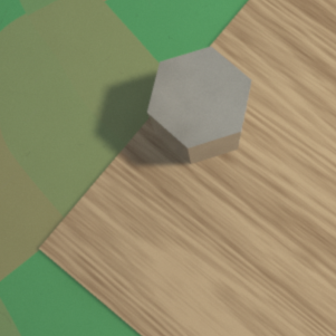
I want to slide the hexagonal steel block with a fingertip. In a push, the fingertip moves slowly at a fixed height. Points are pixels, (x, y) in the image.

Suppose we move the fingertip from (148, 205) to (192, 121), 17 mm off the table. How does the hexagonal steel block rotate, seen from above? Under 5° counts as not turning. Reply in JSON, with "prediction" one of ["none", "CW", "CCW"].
{"prediction": "none"}
